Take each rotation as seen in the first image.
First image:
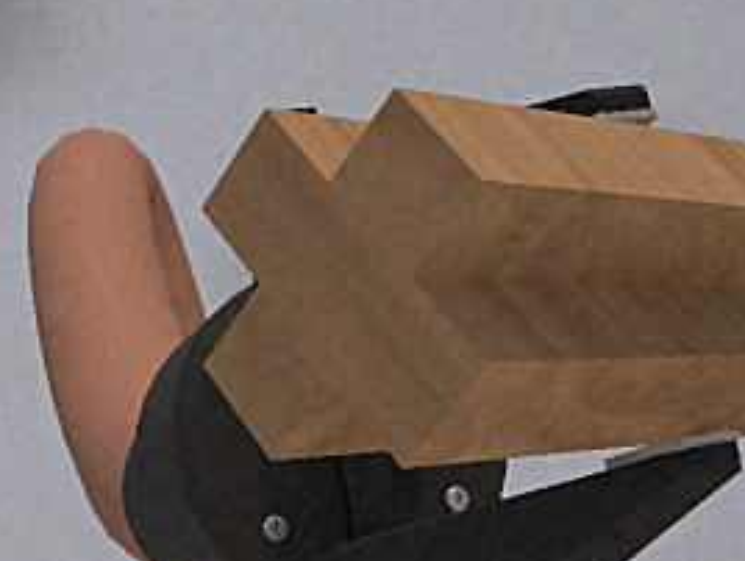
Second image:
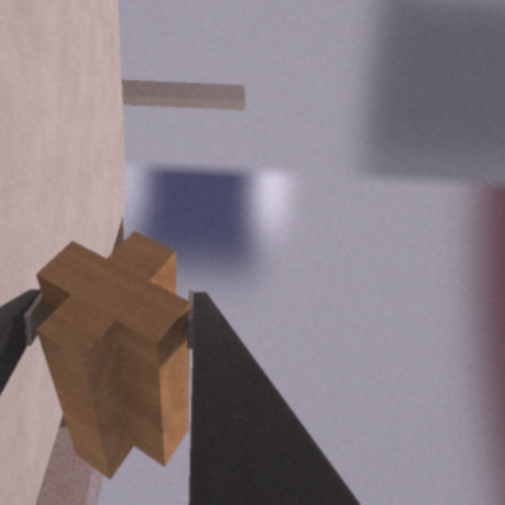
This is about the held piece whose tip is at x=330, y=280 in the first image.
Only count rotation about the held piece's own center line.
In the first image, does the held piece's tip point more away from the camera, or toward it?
toward
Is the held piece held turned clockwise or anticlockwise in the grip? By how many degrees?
31 degrees anticlockwise
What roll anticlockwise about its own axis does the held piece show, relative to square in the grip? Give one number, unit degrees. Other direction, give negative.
31
